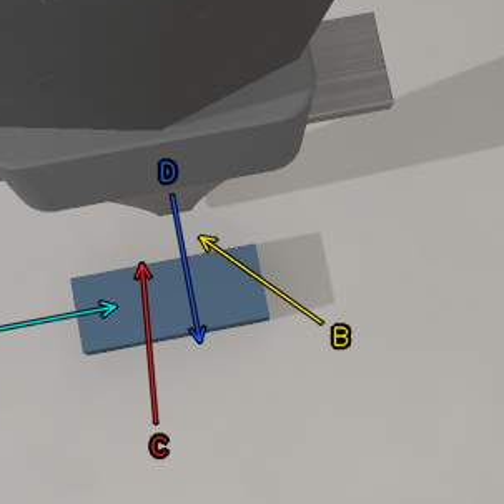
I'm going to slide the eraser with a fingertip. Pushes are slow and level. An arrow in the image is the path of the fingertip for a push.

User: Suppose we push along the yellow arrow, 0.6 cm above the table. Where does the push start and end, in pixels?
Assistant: From [321, 322] to [200, 237]

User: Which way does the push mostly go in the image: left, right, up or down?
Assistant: left

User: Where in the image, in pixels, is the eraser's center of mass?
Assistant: [170, 300]

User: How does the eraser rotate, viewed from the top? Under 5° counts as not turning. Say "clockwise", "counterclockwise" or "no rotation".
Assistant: counterclockwise
